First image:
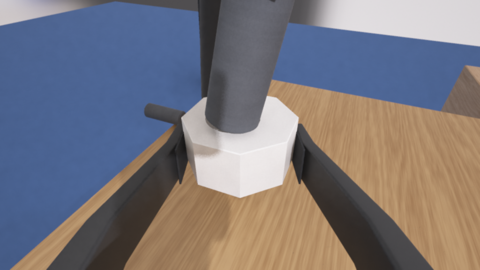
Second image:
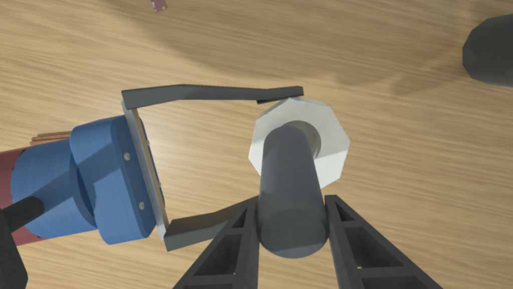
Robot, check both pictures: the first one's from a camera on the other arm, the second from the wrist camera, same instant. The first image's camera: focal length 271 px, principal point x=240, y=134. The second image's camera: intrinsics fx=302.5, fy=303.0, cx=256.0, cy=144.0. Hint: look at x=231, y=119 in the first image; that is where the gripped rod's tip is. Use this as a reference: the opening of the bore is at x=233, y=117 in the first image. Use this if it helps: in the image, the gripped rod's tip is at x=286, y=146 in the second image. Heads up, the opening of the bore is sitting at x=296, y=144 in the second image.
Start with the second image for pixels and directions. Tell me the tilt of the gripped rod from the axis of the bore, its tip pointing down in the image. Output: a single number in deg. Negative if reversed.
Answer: -11
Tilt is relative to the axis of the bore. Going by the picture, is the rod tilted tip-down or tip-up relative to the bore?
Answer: tip-up
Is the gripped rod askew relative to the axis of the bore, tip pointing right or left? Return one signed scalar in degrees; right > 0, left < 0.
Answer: -2
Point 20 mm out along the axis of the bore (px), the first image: x=232, y=84
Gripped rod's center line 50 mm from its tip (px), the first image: x=252, y=22
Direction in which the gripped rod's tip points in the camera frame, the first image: [-0.20, 0.79, 0.58]
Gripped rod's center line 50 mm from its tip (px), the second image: x=289, y=191
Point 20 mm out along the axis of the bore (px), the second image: x=298, y=152
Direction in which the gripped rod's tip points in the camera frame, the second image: [0.06, -0.43, 0.90]
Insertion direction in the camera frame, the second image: [0.09, -0.24, 0.97]
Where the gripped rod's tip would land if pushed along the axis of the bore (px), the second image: x=286, y=145
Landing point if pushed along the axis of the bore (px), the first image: x=231, y=123
